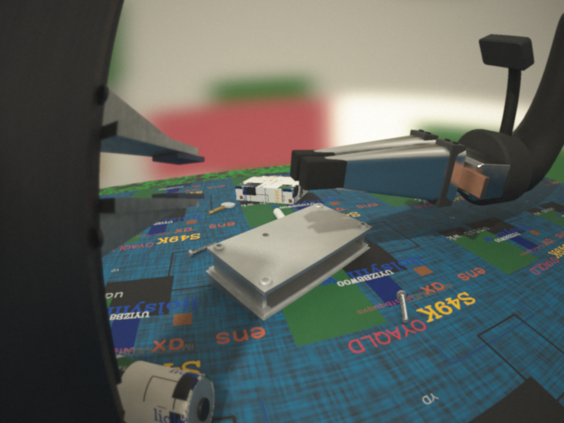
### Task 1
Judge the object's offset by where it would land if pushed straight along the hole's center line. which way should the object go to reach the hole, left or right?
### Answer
left
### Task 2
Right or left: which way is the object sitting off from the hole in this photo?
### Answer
right
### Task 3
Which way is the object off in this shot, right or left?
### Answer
It's off to the right.
